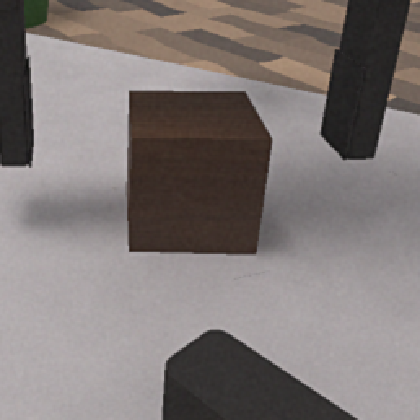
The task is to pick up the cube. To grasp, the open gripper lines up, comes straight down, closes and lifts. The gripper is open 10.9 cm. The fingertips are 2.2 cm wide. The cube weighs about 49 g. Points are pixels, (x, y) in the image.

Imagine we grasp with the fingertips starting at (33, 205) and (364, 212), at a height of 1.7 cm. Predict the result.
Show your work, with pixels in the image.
Way in: clear.
The fingers overlap it by 2.7 cm from their tips.
Width at the pads: 4.3 cm
Once gripped, the pads press on it head-on.
Weight: about 49 g
Center of mass: (189, 168), 1.9 cm horizontally from the middle of where it's gripped
The pads can hold that.
Answer: It's held firmly, and lifts cleanly.
